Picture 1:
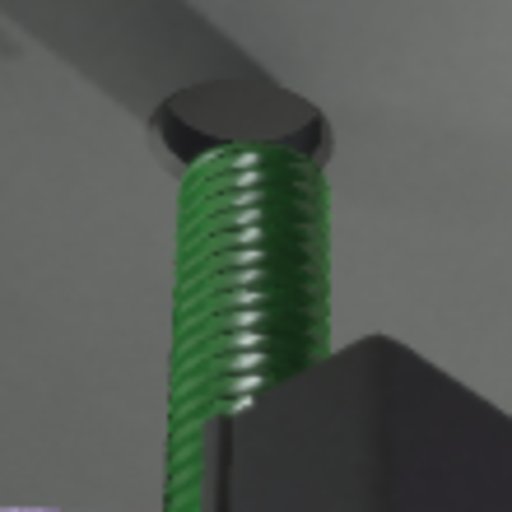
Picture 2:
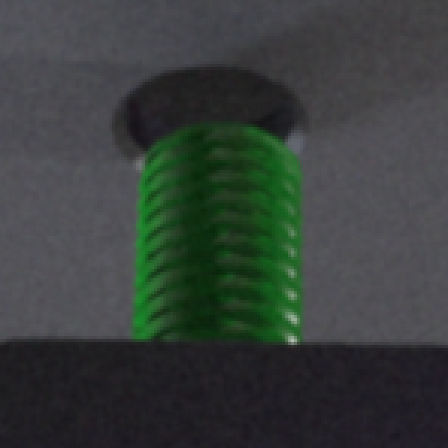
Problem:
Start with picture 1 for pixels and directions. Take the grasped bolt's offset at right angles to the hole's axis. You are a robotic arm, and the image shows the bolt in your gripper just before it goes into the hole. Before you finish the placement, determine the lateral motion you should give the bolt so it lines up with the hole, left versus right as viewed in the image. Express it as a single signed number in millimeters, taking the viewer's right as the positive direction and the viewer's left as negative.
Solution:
-0.9 mm
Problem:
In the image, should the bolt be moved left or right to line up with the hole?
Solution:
Left
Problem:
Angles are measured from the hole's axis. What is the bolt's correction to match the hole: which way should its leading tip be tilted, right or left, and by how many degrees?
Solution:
Right, 2 degrees
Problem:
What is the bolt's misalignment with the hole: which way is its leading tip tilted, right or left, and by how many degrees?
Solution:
Left, 2 degrees
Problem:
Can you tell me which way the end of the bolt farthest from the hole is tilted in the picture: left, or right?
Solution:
Right
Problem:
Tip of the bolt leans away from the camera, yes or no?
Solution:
Yes
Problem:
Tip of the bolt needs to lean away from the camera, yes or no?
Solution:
No
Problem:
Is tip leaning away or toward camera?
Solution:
away
